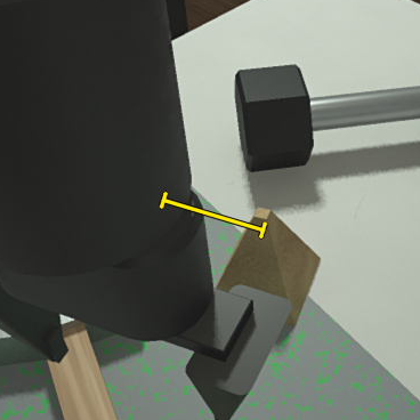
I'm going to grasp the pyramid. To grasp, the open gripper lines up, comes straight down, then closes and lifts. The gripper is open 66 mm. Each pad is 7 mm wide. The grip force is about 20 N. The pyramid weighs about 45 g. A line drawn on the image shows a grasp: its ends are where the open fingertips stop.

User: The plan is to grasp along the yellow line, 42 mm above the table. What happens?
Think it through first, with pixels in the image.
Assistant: Open fingertips: (163, 200) and (263, 230)
Way in: a finger hits the pyramid at (262, 212).
Answer: A finger hits the pyramid on the way in.
